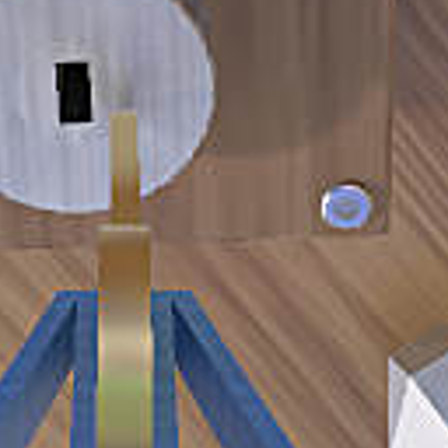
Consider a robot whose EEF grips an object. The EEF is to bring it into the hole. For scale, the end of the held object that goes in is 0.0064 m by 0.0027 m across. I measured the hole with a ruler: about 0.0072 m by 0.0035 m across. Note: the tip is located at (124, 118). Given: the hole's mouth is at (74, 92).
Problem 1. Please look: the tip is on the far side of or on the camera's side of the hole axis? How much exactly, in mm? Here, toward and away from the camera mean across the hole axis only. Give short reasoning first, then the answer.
Tip at (124, 118), hole at (74, 92)
Gap along the axis ≈ 1.5 mm
Pushed straight in, it lands at (124, 111)
Its miss has a component of 16.8 px away from the camera
Scale that way ≈ 8.54 px/mm
Offset = 16.8 / 8.54 = 2.0 mm
Final answer: far side, 2.0 mm

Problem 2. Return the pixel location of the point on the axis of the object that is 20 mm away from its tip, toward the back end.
(124, 222)

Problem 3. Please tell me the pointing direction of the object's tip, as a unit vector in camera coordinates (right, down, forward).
[0.00, -0.38, 0.92]

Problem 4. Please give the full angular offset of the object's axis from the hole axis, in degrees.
0 degrees
